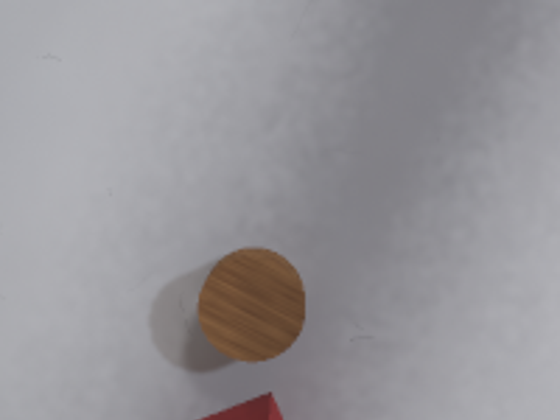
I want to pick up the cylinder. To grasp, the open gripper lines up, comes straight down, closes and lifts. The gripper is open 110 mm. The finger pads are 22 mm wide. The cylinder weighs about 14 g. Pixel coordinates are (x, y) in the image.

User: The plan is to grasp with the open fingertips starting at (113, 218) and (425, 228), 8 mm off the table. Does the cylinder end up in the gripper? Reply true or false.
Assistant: false
